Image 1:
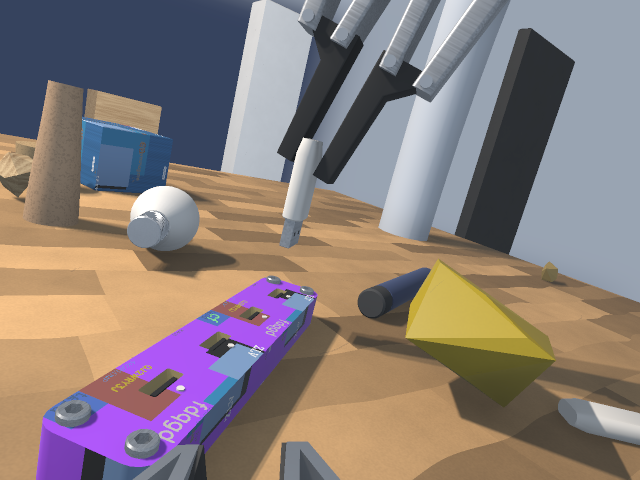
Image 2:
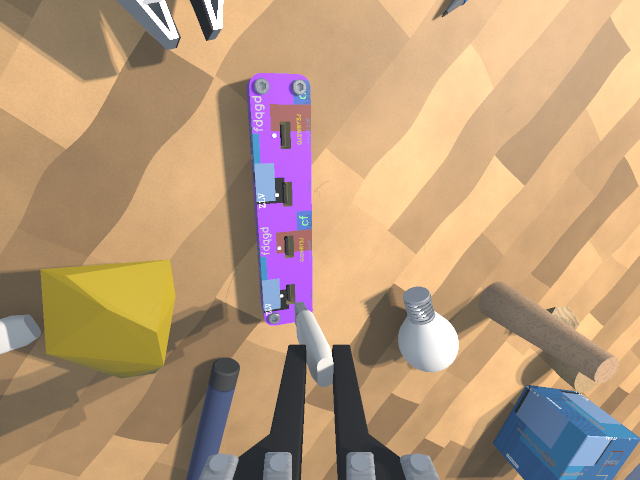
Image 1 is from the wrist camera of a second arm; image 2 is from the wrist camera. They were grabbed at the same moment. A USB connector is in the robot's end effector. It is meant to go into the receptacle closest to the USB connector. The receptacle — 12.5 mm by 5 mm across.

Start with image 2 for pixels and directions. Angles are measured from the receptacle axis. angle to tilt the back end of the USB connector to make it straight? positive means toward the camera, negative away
-2°
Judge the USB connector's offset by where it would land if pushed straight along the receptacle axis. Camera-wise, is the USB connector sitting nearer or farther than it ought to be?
nearer
